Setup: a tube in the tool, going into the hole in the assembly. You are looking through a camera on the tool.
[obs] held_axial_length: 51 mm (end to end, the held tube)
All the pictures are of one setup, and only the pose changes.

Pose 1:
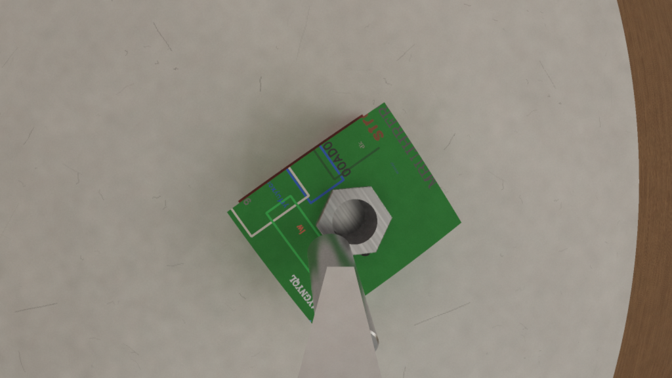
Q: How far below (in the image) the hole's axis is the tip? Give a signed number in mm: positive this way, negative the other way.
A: 10.5
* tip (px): x=329, y=252
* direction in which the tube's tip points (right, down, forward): [-0.13, -0.41, 0.90]

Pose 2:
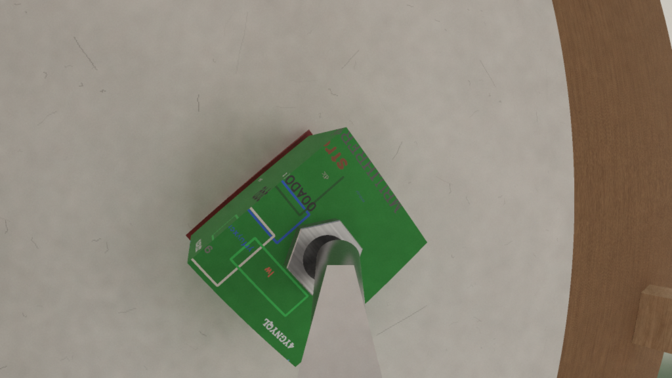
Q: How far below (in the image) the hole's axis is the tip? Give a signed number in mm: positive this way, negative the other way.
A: -0.6
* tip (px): x=338, y=258
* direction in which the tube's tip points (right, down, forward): [0.00, -0.33, 0.94]

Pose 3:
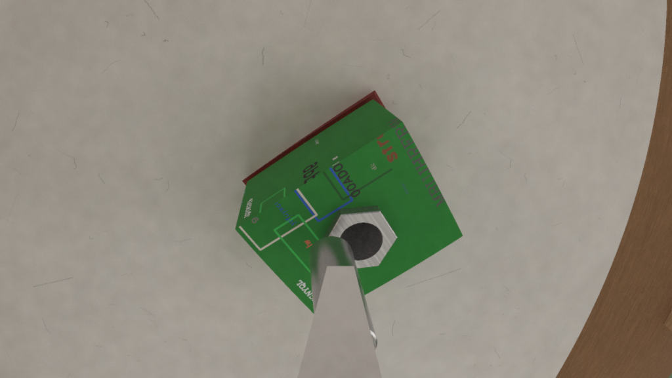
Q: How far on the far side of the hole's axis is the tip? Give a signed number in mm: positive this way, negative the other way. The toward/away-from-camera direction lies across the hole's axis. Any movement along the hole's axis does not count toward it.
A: -7.6
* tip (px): x=330, y=255
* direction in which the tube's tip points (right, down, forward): [-0.11, -0.38, 0.92]
